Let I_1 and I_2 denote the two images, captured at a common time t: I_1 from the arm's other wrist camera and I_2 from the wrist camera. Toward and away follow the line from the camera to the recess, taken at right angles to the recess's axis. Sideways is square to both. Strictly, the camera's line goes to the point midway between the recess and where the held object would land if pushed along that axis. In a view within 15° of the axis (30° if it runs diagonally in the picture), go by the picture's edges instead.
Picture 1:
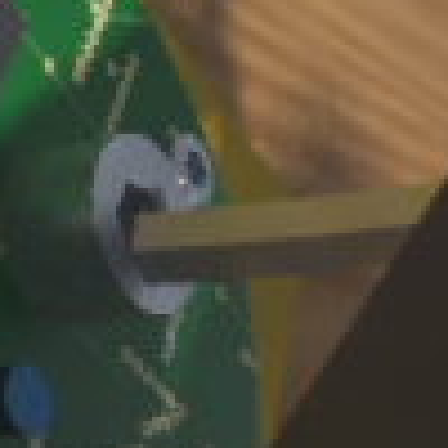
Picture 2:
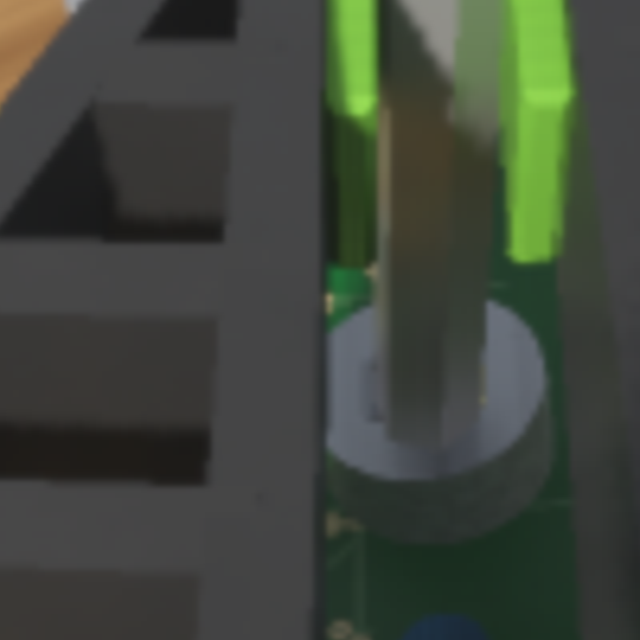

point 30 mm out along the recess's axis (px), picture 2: [350, 59]
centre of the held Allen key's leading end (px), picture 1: [147, 249]
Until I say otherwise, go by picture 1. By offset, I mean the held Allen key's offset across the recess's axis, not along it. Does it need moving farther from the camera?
Yes.
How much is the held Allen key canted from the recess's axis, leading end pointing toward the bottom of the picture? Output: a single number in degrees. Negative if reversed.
-6
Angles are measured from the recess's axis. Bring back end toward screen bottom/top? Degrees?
Toward screen top, 6°
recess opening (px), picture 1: [148, 223]
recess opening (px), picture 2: [423, 382]
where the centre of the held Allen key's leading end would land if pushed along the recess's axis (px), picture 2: [427, 417]
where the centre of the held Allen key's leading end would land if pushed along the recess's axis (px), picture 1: [141, 250]
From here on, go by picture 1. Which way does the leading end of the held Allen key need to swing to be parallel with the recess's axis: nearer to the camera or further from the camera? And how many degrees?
5 degrees further
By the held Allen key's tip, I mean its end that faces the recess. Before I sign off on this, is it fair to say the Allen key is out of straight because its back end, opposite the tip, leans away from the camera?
Yes
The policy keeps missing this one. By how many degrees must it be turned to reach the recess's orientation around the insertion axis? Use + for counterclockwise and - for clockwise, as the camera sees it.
-13°
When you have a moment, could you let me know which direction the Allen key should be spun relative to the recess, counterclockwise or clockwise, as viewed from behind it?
Clockwise
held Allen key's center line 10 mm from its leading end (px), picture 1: [281, 238]
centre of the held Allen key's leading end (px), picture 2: [426, 412]
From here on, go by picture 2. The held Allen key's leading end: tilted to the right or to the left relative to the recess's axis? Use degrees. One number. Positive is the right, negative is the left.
-7
